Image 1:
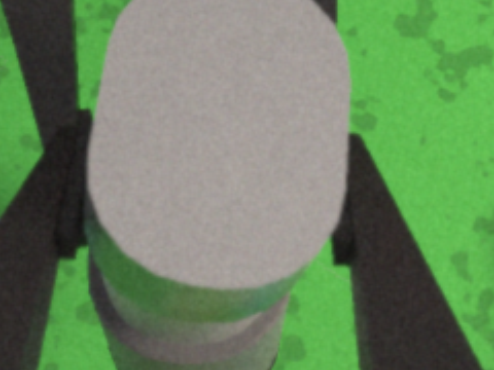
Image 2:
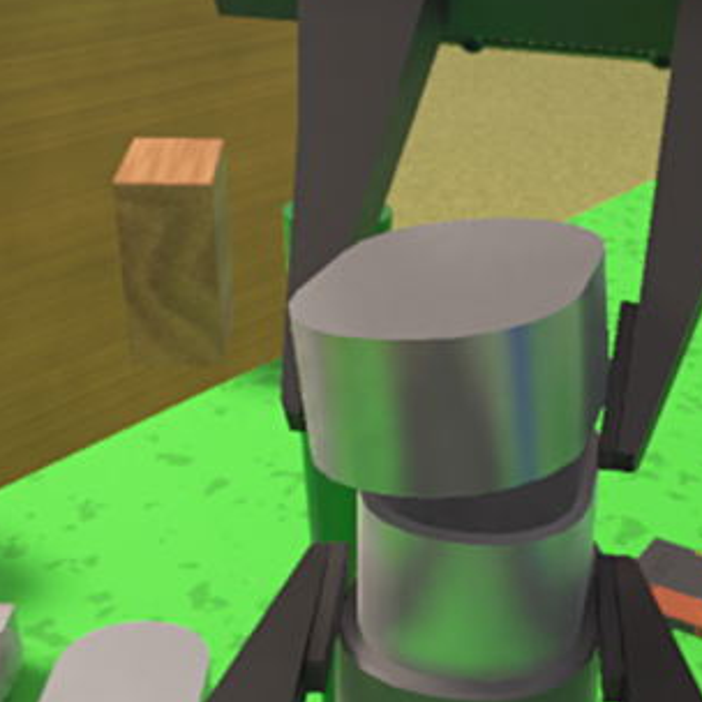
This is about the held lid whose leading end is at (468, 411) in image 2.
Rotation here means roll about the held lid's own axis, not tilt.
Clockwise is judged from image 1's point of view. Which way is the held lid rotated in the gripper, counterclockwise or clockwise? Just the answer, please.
Clockwise
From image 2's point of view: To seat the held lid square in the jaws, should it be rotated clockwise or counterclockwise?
Counterclockwise
